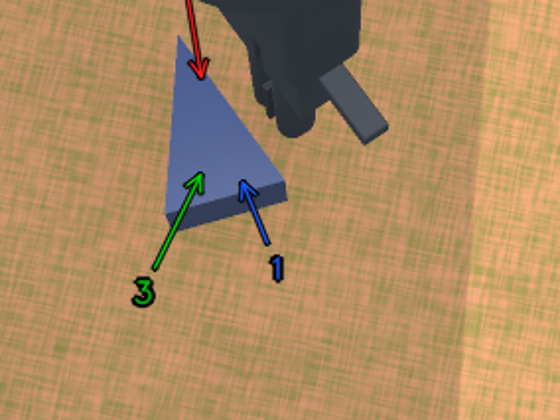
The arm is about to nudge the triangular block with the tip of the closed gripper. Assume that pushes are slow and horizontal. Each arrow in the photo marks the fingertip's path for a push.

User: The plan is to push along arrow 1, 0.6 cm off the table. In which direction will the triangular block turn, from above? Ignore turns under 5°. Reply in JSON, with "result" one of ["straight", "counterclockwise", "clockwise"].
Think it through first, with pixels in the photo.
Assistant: The push goes from (267, 243) to (242, 182).
In the photo, it goes mostly up.
The center of mass is at (212, 153). Projected to the push's height, it's at (213, 158).
The push's line passes right of the center of mass.
Pushing up, right of the center of mass, turns it counterclockwise.
Answer: {"result": "counterclockwise"}
